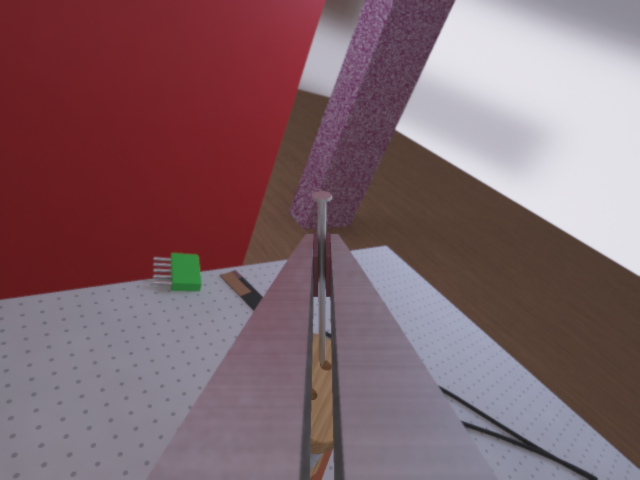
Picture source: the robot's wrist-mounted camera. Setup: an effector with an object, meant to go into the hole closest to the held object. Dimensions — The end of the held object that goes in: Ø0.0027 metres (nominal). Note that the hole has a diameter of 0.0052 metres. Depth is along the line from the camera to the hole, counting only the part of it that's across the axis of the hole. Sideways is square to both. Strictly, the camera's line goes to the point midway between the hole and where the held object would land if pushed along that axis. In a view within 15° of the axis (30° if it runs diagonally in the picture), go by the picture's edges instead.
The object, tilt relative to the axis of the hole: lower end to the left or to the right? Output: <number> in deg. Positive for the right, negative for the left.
18
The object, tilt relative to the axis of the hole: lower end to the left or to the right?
right
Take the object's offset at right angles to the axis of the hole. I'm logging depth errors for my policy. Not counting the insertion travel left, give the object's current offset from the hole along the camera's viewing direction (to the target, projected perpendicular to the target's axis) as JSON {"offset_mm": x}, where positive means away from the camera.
{"offset_mm": -3.2}
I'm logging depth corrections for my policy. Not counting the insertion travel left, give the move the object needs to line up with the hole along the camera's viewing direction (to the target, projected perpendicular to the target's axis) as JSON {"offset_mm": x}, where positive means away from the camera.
{"offset_mm": 3.2}
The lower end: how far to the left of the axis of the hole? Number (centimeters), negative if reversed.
0.11
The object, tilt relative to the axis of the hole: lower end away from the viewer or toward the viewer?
away
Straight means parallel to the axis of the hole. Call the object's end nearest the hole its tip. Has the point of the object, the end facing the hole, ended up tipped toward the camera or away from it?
Away from it
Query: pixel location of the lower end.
(321, 366)
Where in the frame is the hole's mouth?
(325, 365)
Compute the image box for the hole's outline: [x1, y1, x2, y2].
[319, 360, 331, 370]
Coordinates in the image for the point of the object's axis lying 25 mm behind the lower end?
(321, 323)
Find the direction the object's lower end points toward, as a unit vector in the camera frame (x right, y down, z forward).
[0.00, 0.85, 0.53]
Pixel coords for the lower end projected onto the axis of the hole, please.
(326, 362)
